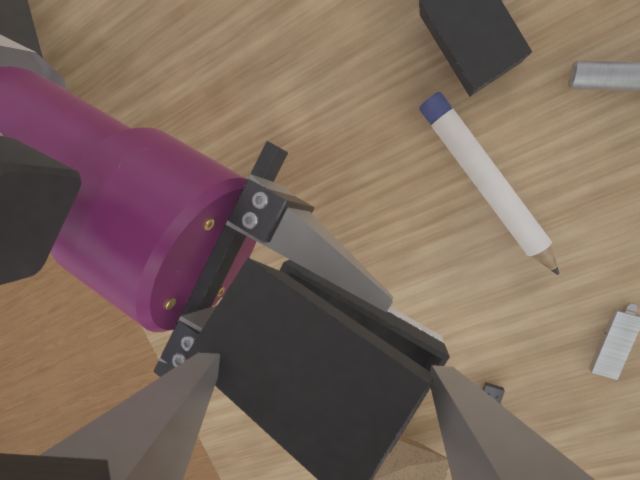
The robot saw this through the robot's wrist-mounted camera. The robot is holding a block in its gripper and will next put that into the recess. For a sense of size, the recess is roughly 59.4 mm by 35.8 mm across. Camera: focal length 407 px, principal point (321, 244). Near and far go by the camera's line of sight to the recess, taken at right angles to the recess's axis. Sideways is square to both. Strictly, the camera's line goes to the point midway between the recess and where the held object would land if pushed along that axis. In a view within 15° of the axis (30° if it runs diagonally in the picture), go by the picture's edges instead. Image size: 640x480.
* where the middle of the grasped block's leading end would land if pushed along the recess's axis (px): (332, 346)
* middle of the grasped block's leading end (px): (324, 365)

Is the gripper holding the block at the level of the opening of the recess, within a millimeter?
no
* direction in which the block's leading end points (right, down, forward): [0.33, 0.23, 0.92]

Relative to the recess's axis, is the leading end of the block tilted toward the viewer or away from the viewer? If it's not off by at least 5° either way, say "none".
away
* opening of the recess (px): (336, 357)

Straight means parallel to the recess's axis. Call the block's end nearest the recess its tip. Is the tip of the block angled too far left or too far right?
Too far right

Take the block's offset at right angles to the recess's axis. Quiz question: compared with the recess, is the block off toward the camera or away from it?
Toward it

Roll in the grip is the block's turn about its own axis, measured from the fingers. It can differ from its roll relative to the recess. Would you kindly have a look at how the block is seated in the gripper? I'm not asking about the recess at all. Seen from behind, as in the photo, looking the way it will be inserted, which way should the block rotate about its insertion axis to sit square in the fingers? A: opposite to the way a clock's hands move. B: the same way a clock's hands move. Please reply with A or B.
A

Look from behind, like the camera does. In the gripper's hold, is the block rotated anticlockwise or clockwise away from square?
It's rotated clockwise by 31.1 degrees.

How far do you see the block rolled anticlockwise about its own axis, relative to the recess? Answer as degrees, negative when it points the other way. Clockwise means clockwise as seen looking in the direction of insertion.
-1.2

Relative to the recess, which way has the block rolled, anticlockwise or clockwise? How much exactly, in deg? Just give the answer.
clockwise, 1.2°
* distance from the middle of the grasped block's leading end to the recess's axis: 4.1 mm
